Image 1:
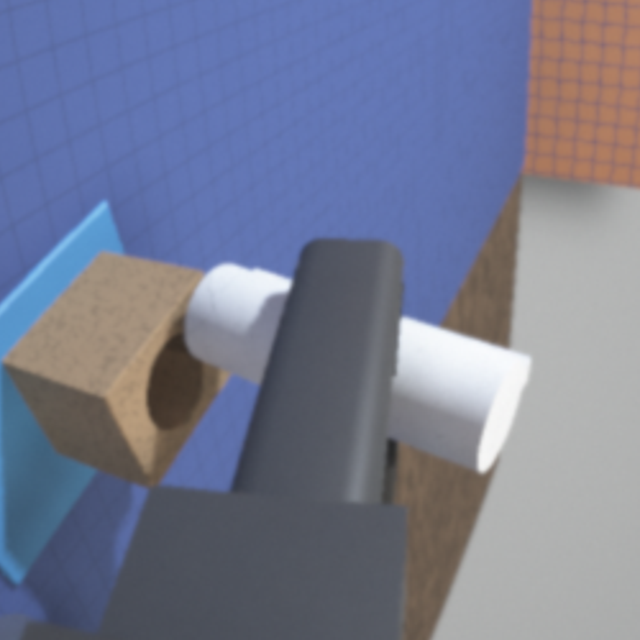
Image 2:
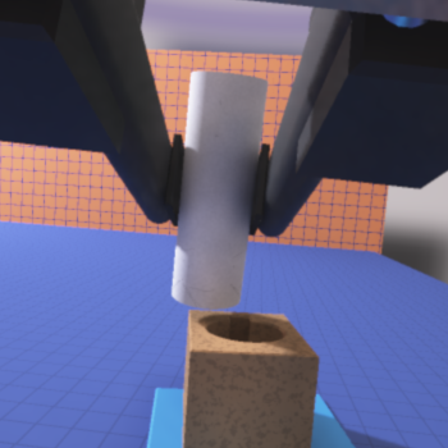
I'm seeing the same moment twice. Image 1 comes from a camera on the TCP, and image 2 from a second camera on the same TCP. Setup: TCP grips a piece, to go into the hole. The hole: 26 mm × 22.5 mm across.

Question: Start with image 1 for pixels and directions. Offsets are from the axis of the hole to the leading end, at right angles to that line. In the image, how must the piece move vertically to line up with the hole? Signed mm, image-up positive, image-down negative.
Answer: -17.0 mm
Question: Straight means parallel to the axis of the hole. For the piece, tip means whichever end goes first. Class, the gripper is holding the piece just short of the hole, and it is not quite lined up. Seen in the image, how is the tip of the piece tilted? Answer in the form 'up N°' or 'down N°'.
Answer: up 7°
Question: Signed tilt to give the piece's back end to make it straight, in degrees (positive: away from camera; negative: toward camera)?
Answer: +4°
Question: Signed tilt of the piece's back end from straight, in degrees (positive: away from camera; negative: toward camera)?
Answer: -4°
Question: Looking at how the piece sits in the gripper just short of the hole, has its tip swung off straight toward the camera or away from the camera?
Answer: Its tip has swung 4° away from the camera.
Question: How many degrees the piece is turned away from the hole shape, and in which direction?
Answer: 6° clockwise
